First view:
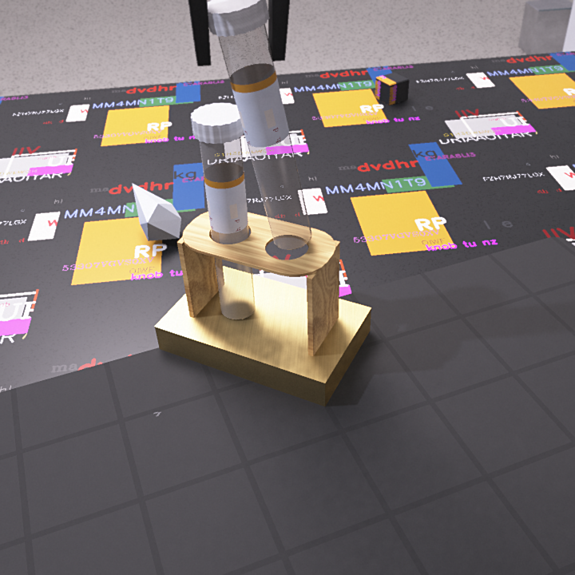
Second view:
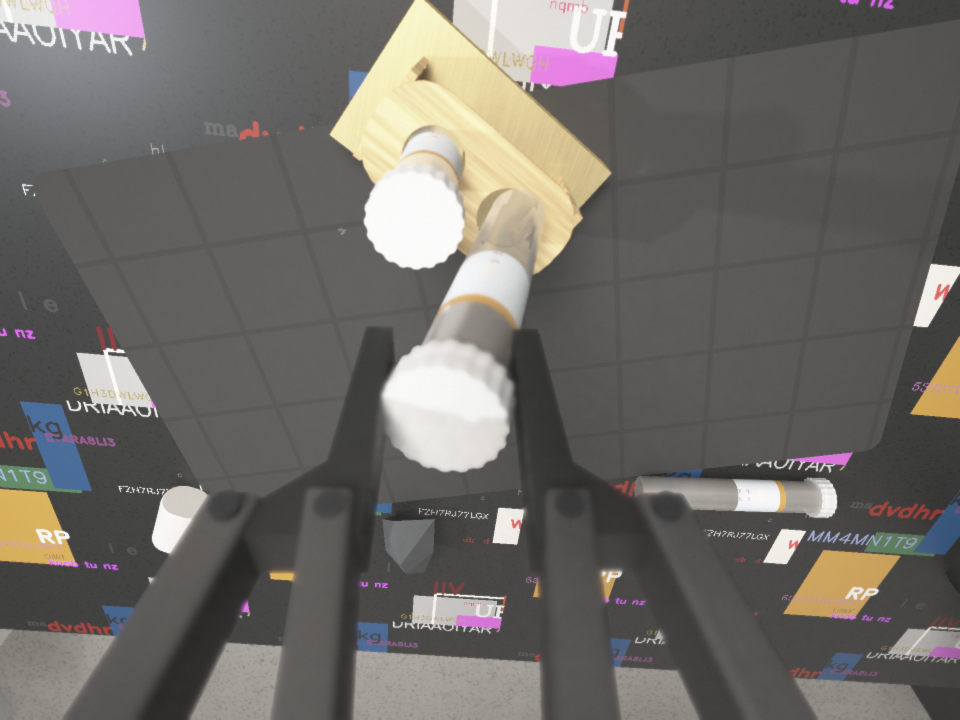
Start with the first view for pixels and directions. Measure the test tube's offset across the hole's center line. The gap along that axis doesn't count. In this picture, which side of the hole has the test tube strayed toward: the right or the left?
It has strayed toward the right.

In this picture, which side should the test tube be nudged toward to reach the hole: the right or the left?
It should be nudged toward the left.

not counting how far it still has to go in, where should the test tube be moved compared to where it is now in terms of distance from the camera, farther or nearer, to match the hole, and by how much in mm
nearer, 2.7 mm

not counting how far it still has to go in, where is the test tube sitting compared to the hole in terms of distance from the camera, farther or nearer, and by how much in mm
farther, 2.7 mm

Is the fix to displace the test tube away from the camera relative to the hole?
No

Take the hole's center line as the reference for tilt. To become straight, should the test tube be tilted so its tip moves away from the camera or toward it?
It should be tilted so its tip moves toward the camera.

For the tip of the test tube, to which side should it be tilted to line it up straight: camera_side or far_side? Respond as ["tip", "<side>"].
["tip", "camera_side"]

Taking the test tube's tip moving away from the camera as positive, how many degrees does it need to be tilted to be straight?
-2°

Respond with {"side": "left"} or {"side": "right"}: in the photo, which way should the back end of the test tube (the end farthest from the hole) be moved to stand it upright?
{"side": "right"}

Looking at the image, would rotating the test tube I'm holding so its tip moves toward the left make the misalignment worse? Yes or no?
No

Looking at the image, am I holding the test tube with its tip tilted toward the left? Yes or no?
No
